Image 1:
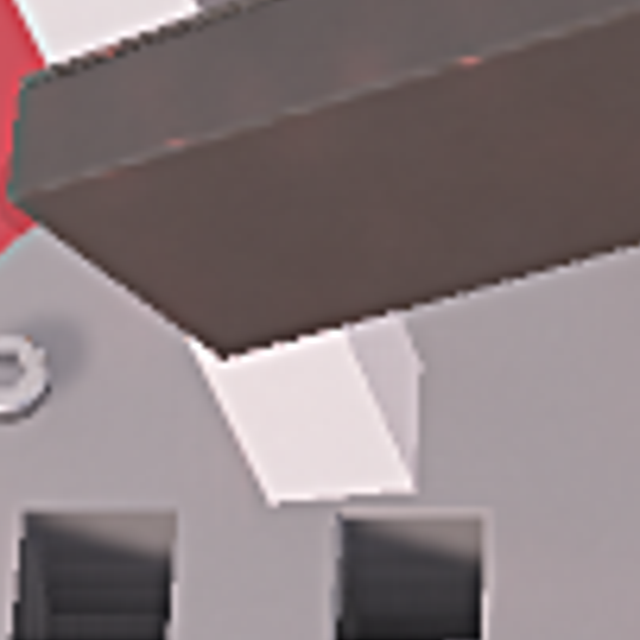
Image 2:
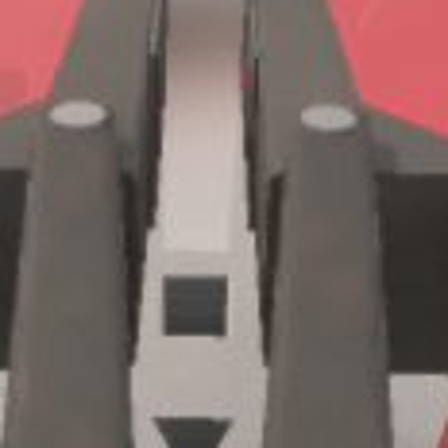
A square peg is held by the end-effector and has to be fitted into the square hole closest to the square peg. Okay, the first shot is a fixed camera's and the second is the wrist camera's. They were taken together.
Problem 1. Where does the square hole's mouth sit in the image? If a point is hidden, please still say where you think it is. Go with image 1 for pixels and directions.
(411, 576)
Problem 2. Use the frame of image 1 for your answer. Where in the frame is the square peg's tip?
(347, 434)
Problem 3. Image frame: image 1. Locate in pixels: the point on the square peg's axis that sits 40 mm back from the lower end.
(176, 69)
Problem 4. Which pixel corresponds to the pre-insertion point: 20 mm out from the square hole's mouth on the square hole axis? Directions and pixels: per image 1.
(392, 426)
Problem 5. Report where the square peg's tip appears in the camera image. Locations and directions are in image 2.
(196, 225)
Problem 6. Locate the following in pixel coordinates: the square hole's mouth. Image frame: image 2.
(195, 305)
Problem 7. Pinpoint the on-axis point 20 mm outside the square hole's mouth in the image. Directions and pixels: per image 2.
(196, 240)
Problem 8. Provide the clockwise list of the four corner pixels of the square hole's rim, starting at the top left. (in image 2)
(165, 276), (227, 277), (227, 335), (163, 334)
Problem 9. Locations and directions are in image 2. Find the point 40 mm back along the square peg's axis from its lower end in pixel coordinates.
(205, 17)
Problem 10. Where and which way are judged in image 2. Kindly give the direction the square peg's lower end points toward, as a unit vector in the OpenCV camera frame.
[-0.04, 0.77, 0.64]
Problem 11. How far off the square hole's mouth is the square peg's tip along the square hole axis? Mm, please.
19.1 mm
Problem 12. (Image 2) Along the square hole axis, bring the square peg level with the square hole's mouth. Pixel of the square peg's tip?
(195, 288)
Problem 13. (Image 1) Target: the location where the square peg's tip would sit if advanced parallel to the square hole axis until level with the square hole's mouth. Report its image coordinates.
(367, 578)
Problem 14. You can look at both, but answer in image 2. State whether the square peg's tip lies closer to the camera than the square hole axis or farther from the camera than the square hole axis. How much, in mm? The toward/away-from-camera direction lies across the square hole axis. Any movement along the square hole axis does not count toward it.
farther, 2.9 mm
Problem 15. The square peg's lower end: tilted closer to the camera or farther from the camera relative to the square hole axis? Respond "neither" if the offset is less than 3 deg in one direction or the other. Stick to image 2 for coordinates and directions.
closer
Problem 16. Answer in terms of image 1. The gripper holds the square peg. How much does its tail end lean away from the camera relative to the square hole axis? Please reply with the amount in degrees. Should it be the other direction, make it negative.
3
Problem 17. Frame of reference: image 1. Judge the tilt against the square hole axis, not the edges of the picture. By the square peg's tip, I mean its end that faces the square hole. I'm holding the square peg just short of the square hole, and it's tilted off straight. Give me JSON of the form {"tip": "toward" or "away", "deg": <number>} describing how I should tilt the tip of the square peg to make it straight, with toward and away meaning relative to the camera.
{"tip": "away", "deg": 3}
